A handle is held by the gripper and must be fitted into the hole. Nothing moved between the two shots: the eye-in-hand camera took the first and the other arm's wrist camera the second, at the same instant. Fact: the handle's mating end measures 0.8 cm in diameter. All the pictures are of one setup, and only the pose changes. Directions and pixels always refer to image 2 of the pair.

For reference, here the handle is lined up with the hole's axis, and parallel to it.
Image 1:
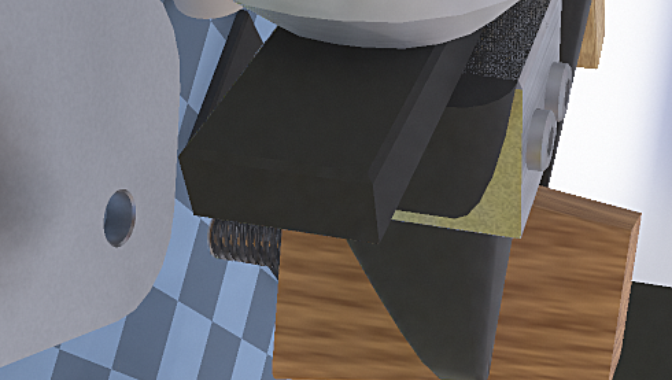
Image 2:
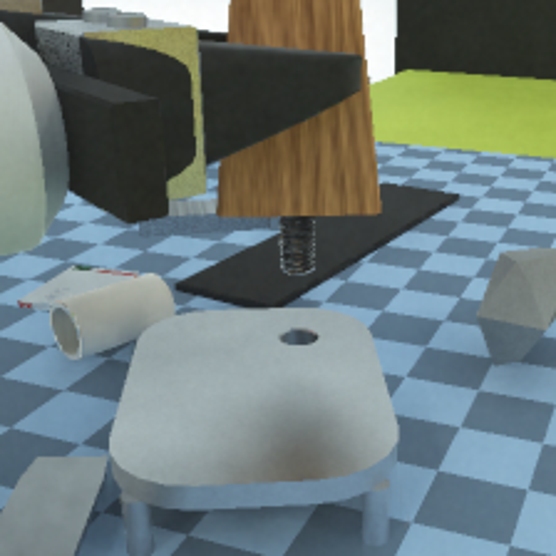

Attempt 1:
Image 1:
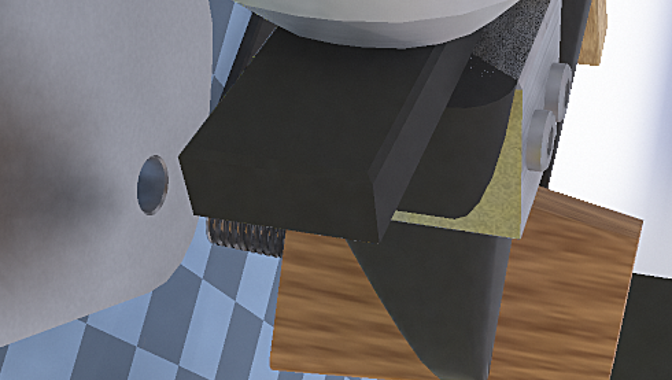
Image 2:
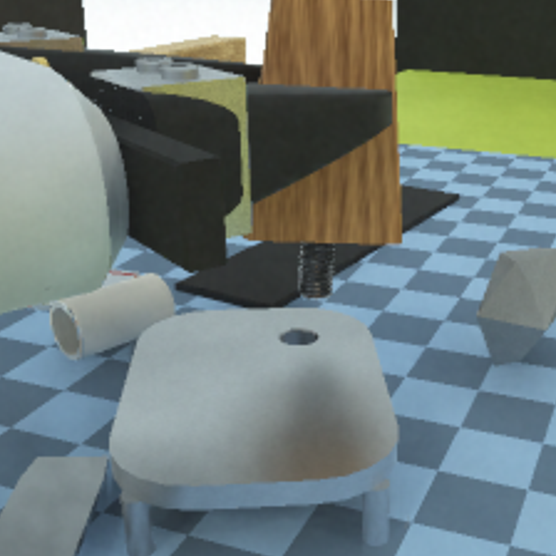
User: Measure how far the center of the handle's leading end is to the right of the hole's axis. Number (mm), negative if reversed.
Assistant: +3.9

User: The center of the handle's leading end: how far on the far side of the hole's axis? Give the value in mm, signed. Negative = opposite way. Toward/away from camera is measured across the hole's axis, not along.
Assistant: +1.5

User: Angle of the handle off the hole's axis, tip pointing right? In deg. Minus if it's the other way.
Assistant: -3

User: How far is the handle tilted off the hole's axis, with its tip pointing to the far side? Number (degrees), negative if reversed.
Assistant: -2
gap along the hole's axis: 10.1 mm

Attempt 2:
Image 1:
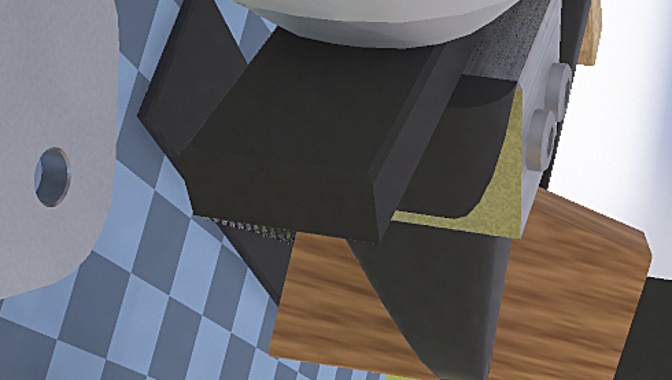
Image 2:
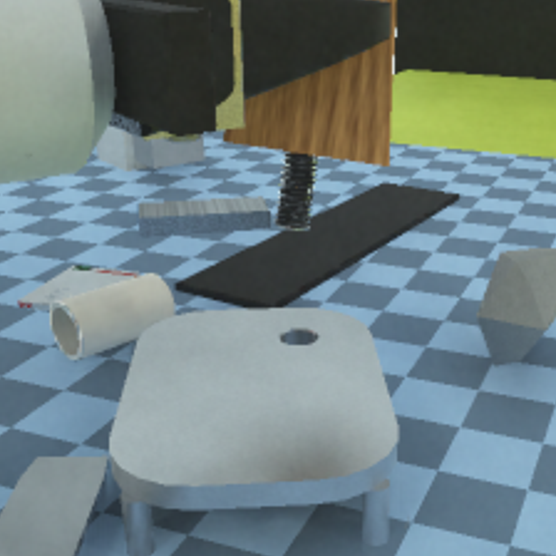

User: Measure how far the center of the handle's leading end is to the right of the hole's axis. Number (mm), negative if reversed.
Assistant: -1.2

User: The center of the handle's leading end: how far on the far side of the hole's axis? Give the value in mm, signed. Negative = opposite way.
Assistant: -0.8

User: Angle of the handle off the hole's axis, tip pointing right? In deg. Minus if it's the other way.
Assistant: -9

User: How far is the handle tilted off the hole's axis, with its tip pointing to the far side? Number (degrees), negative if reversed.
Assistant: -8
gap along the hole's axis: 27.0 mm

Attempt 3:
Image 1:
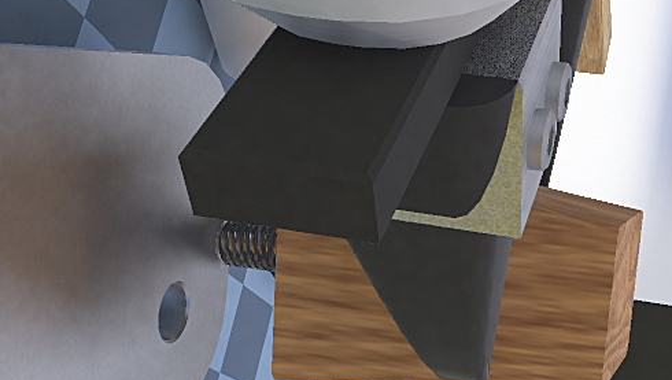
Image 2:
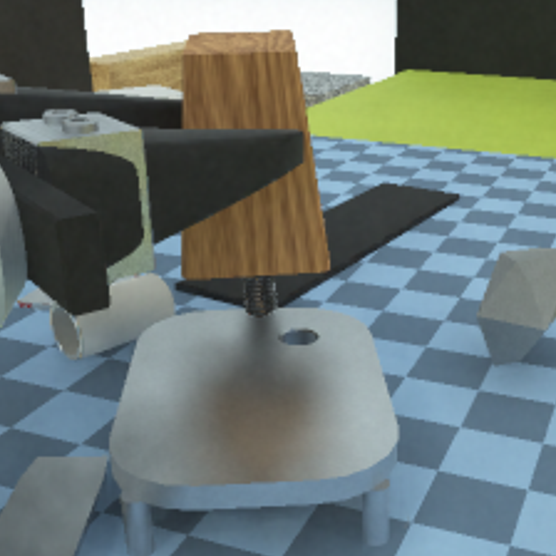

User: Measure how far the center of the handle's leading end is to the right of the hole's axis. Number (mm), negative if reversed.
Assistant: -8.8

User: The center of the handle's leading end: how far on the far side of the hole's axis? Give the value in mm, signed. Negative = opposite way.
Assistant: +15.1

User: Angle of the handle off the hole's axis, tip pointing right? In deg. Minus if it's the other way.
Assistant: +2

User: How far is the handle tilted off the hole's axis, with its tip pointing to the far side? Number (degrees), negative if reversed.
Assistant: +5
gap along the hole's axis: 0.5 mm

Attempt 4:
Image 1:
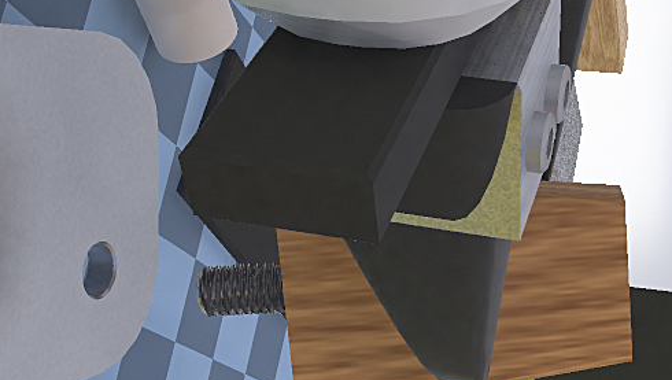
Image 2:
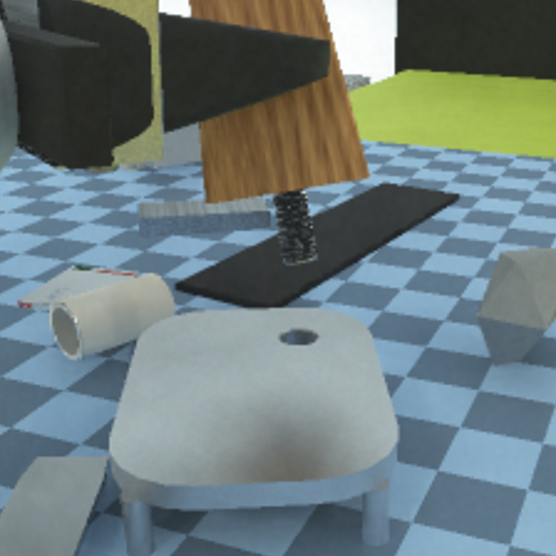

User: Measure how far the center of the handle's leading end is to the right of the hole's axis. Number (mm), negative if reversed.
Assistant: +0.7

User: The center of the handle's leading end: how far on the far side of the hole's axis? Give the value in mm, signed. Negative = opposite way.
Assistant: -2.4

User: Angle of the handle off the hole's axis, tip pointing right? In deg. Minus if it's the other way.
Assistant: +9

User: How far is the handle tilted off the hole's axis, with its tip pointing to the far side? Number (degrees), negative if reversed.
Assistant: -8
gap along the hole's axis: 19.8 mm
